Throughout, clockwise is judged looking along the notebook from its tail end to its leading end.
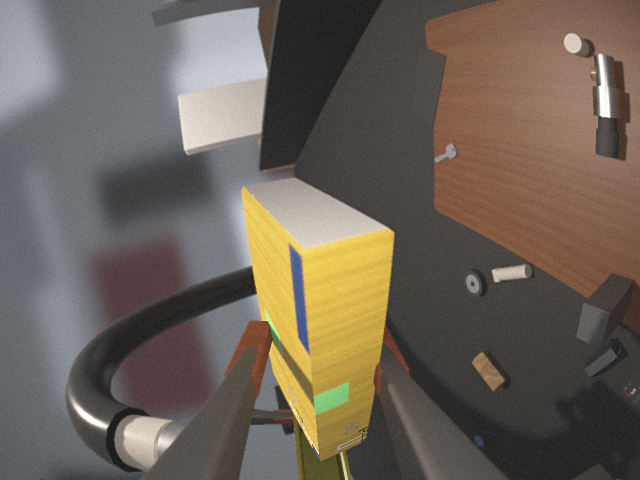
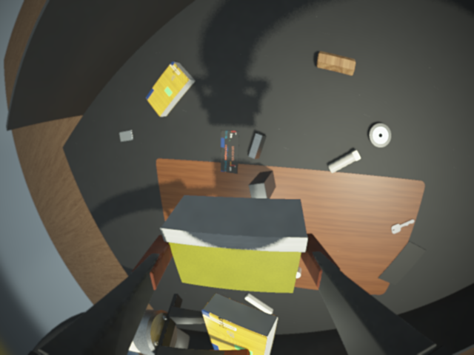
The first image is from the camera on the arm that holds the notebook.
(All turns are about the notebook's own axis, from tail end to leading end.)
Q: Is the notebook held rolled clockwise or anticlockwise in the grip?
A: Anticlockwise
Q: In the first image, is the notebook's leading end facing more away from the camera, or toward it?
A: Away
